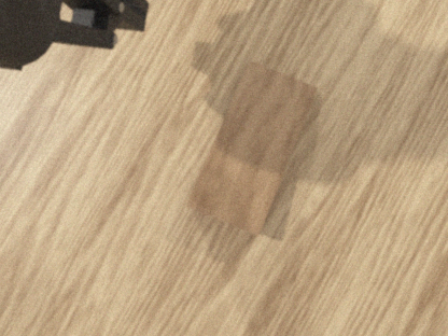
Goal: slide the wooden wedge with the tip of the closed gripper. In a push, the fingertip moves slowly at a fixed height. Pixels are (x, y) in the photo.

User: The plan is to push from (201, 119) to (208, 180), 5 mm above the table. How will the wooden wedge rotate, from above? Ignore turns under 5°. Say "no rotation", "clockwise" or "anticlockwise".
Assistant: anticlockwise

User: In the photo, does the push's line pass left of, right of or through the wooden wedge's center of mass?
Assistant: Left of it

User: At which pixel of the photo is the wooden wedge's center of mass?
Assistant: (246, 164)

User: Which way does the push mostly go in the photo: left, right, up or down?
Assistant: down
